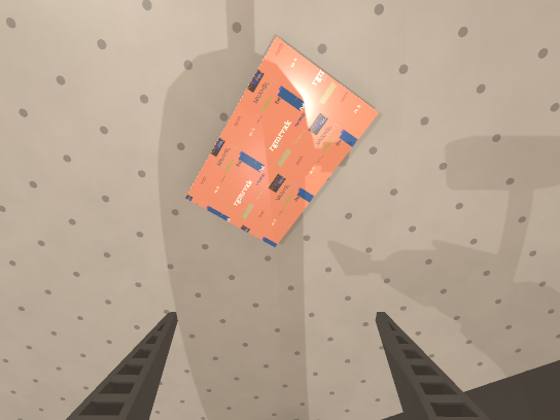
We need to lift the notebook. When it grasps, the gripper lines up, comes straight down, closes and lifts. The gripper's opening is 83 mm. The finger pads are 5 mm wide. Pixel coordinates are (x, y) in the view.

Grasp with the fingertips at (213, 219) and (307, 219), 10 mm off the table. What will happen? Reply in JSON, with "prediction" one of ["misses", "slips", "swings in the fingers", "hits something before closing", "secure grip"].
{"prediction": "slips"}
